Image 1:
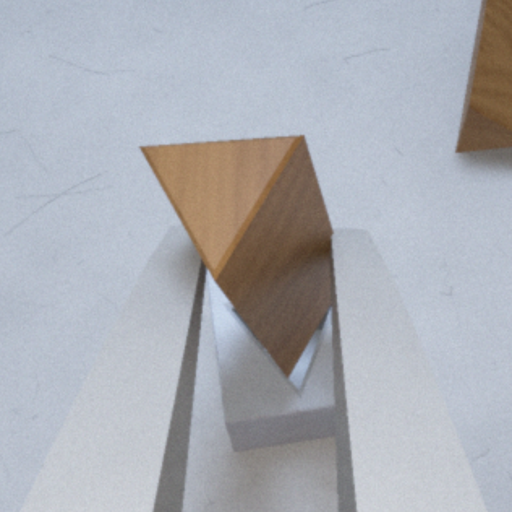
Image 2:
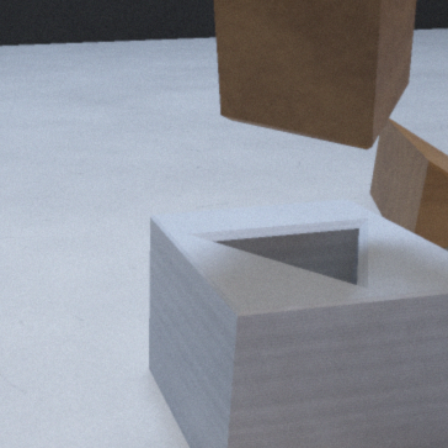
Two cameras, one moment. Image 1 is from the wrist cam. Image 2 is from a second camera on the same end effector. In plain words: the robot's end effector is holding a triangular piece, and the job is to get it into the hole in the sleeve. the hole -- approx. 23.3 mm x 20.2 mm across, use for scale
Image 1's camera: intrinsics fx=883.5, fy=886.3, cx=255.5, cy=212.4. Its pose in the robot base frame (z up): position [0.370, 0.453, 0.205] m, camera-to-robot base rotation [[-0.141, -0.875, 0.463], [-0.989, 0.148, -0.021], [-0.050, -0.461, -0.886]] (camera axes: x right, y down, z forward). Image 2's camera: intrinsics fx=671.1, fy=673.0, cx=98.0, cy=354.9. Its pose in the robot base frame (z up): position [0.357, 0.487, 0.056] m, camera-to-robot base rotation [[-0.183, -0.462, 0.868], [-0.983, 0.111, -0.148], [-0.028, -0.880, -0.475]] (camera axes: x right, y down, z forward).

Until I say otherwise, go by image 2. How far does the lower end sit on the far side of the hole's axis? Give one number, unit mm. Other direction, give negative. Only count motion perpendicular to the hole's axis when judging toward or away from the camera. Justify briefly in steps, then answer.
Image 2: lower end at (330, 118), hole at (304, 243)
Image 1: lower end at (288, 311), hole at (288, 327)
Let g be the gap along the axis, d the offset away from image 2's camera, and s the offset to the right in image 2
s ≈ 1.2 mm
In image 2 it looks 14.3 mm out along the axis: 0.95 g + 0.32 d = 14.3
In image 1 it looks 3.0 mm out along the axis: 0.34 g + 0.87 d - 0.35 s = 3.0
Solving: g = 15.8 mm, d = -2.2 mm
=> -2.2

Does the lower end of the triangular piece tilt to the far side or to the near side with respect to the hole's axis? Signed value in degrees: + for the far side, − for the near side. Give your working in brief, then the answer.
If it were straight, the triangular piece would be seen about 81° from end-on
It's seen about 74° from end-on
Its upper end leans 81 - 74 = 7° to the near side, so its lower end points to the far side
=> 7

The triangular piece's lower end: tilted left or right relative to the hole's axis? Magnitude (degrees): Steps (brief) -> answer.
Lower end at (330, 118)
10 mm back along its center line: (333, 23)
If it were straight, that would be at (342, 21)
The difference has a component of 9.6 px left
At about 9.76 px/mm, that's 9.6 / 9.76 = 1.0 mm
Its upper end leans asin(1.0 / 10) = 6° that way, so its lower end points right
=> Right, 6°

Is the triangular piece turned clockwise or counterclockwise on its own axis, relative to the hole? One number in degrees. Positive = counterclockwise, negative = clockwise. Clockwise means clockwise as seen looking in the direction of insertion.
-10

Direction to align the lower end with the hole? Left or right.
Left

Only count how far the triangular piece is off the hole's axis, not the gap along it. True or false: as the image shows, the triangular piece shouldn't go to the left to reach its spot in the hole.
False

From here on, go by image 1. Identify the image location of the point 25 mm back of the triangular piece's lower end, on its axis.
(266, 271)

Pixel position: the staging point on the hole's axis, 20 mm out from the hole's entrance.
(286, 291)

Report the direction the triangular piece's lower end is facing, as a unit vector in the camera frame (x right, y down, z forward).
[0.19, 0.37, 0.91]

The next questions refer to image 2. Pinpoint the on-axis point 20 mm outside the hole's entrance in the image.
(324, 77)

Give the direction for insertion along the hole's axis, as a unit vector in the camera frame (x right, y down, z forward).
[0.03, 0.88, 0.47]

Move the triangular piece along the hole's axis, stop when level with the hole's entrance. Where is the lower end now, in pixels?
(313, 250)

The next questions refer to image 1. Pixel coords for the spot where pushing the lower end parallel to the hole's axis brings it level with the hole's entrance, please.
(290, 339)

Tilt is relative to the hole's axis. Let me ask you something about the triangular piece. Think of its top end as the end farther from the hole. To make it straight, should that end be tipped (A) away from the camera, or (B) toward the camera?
A

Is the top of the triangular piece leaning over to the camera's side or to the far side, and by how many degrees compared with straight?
To the camera's side, 5 degrees.
